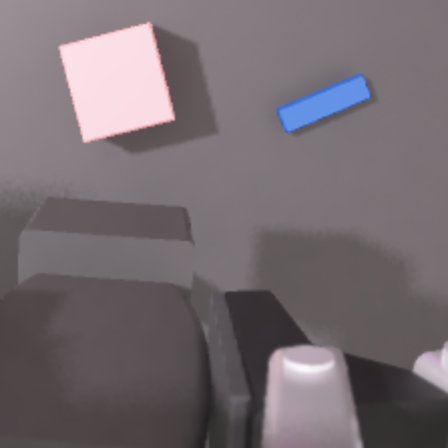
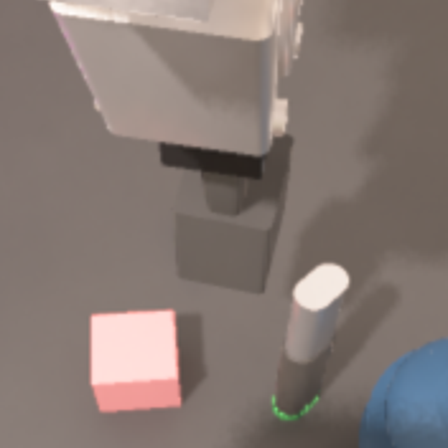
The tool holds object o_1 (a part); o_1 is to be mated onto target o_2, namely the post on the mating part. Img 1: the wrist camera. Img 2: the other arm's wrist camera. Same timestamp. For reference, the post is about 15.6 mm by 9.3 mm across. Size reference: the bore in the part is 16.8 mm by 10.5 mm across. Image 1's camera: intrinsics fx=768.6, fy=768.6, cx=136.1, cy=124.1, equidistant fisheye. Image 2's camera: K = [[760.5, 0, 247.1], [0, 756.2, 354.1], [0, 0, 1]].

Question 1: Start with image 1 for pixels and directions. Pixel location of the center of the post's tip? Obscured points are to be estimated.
[107, 347]
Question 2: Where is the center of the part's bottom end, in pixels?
[112, 255]
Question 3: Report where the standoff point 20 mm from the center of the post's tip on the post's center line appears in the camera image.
[100, 389]
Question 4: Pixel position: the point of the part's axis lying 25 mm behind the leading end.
[102, 301]
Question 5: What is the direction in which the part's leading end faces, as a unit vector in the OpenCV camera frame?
[0.03, -0.12, 0.99]
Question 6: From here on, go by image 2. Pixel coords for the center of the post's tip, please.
[321, 286]
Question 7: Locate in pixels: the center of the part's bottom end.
[232, 241]
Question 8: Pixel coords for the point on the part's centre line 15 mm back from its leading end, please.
[233, 200]
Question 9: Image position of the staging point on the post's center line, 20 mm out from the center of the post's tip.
[333, 237]
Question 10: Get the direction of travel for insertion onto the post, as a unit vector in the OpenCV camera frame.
[-0.04, 0.48, 0.88]
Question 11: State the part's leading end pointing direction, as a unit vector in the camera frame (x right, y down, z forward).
[-0.04, 0.48, 0.88]
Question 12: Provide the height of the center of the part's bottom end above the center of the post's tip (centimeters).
1.07
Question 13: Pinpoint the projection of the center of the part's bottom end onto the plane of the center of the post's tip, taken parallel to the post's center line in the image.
[231, 267]
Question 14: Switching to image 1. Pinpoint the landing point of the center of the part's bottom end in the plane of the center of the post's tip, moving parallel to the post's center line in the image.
[115, 240]
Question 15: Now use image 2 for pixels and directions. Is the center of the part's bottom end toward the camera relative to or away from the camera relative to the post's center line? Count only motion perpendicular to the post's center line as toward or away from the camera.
away
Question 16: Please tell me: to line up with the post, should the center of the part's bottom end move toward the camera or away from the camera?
toward
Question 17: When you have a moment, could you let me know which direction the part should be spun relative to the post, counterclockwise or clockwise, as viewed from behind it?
Clockwise
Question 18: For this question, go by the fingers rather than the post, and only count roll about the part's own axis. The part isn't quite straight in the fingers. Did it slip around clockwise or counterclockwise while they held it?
It slipped around clockwise, 3.5 degrees.
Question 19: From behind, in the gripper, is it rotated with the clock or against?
with
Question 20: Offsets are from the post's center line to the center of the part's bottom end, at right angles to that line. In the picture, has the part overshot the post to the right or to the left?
It has overshot to the left.
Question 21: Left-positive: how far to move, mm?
-23.1 mm
